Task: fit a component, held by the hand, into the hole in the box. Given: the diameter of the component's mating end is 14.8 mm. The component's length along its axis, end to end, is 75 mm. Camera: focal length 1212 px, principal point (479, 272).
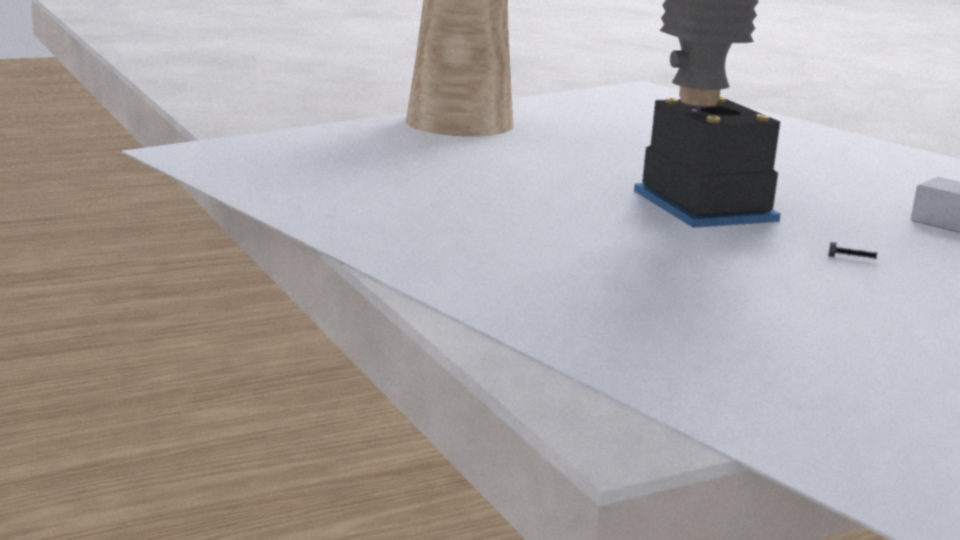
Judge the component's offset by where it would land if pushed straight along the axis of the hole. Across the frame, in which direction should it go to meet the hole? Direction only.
right

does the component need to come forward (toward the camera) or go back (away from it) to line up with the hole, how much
back, 11 mm
